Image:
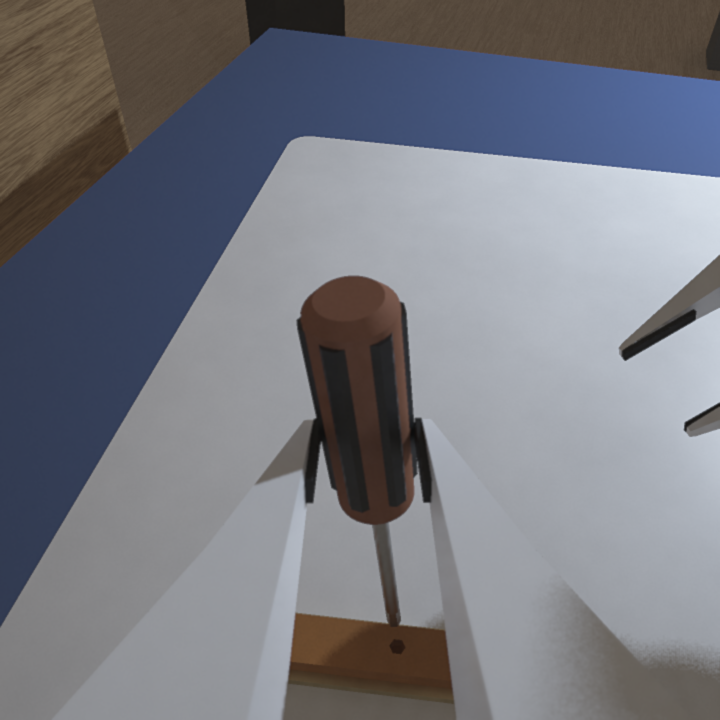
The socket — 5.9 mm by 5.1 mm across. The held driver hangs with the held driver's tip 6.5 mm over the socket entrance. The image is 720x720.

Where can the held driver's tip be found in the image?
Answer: (394, 621)
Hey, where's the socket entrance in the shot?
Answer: (397, 646)
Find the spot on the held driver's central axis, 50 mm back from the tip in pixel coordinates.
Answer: (383, 545)
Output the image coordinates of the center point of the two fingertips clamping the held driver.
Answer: (367, 427)
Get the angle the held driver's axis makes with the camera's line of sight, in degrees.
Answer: 26 degrees
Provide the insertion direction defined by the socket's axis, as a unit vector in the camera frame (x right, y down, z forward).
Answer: [0.01, 0.70, 0.71]
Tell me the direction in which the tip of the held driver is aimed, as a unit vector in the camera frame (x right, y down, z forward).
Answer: [0.10, 0.73, 0.68]
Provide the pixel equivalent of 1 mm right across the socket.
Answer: 2.8
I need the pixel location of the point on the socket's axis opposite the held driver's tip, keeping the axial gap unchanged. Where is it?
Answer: (398, 639)
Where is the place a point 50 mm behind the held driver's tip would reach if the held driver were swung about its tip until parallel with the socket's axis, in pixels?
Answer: (399, 550)
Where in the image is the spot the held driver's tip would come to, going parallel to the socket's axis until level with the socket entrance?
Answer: (393, 628)
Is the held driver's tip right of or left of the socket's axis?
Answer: left
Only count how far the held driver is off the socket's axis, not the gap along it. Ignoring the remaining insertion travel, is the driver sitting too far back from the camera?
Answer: Yes.
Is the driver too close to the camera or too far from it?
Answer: Too far
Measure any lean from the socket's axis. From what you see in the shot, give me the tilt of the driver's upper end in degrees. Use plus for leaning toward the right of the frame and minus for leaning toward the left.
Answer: -6°
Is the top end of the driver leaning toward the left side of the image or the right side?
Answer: Left side
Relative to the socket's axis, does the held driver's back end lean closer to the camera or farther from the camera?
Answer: farther
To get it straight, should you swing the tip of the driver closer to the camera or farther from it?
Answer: farther
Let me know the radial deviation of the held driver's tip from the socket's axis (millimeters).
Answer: 6 mm
